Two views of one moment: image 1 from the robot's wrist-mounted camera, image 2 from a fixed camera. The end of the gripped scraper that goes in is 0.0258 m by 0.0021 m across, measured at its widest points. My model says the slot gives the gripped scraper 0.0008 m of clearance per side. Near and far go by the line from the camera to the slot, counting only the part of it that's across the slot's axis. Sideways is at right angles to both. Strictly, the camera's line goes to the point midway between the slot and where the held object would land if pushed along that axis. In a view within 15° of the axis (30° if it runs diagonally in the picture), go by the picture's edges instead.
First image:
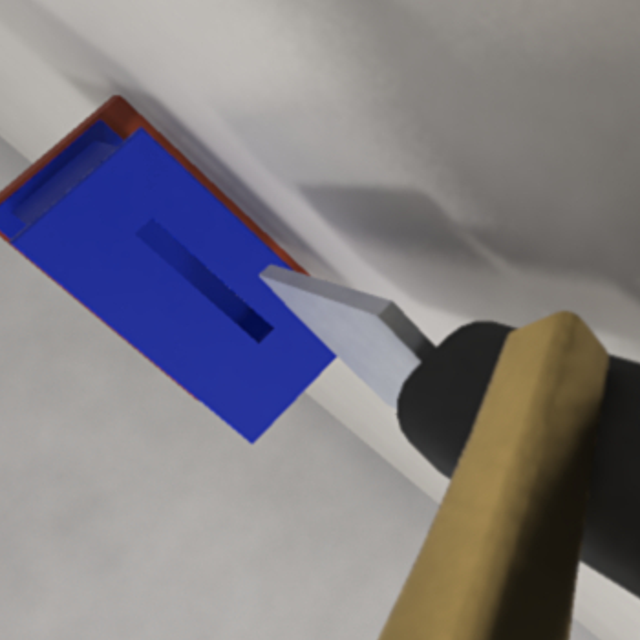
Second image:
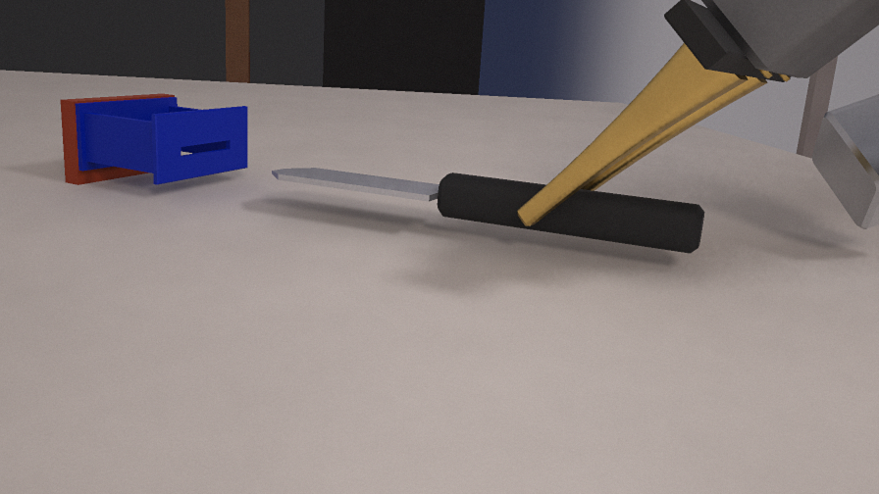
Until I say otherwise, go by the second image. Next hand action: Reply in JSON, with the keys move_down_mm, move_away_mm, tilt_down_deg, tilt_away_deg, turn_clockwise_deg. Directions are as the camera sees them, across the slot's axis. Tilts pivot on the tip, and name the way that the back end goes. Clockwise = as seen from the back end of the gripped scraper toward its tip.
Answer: {"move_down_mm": -4.2, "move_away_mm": 4.8, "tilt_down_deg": 1, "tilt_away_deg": -5, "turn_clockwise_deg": -3}
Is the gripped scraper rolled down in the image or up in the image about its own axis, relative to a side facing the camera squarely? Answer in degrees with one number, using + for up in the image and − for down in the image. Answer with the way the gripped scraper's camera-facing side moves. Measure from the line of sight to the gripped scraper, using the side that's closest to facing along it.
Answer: -9
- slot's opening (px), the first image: [207, 282]
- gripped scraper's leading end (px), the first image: [316, 330]
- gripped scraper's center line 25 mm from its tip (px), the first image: [363, 351]
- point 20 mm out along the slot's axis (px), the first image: [238, 300]
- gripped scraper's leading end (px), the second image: [278, 170]
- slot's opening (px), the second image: [206, 148]
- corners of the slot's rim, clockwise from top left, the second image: [180, 147], [230, 140], [230, 149], [181, 156]
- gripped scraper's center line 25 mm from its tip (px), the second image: [339, 179]
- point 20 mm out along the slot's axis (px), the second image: [247, 154]
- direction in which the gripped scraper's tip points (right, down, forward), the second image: [-0.93, -0.15, 0.34]
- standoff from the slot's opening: 39.2 mm
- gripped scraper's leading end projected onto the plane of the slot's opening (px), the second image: [196, 157]
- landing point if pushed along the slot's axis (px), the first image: [245, 291]
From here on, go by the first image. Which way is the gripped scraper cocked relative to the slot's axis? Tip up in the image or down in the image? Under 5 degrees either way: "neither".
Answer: neither
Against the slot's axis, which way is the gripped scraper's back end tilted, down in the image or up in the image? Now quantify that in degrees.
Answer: up, 1 degree
